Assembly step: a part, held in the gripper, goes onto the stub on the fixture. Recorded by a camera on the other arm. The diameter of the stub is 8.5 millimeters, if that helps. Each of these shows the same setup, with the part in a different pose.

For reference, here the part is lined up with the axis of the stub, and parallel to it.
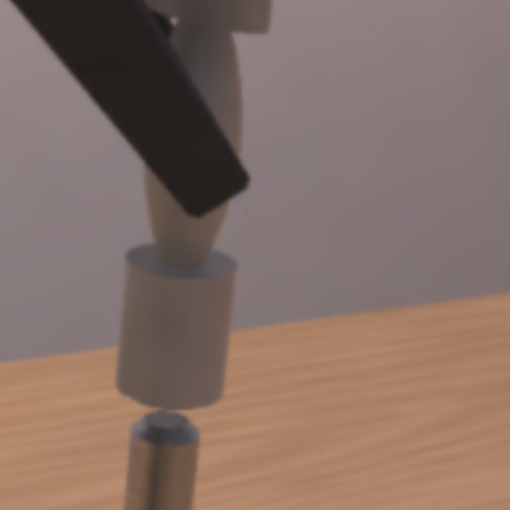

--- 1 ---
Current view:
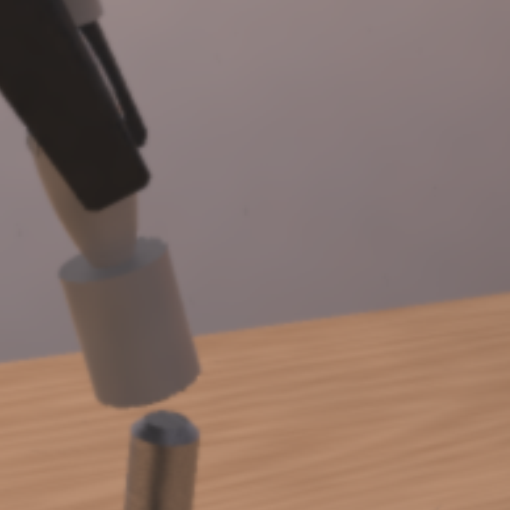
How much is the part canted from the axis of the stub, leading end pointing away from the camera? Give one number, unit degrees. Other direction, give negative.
1
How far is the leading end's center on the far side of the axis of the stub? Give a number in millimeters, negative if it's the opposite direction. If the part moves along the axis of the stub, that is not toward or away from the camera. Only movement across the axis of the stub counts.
0.0
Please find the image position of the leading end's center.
(148, 384)

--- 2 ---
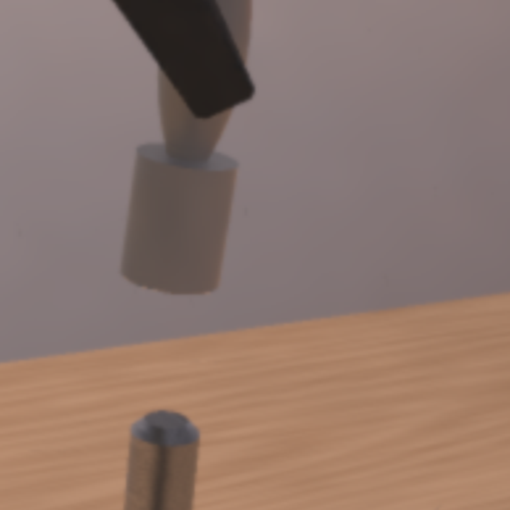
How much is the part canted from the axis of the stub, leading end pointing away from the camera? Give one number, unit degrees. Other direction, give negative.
-2
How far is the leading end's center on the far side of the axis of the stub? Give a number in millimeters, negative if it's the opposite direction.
19.7
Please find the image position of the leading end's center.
(169, 279)
